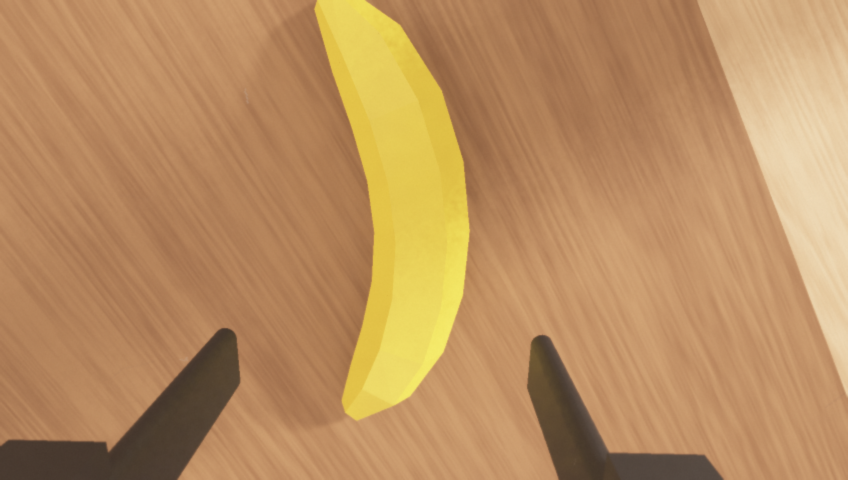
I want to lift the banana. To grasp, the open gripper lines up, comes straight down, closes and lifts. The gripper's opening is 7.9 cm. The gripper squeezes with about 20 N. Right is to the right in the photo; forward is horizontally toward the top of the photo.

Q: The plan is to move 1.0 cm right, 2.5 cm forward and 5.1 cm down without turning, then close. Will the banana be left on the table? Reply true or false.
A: false
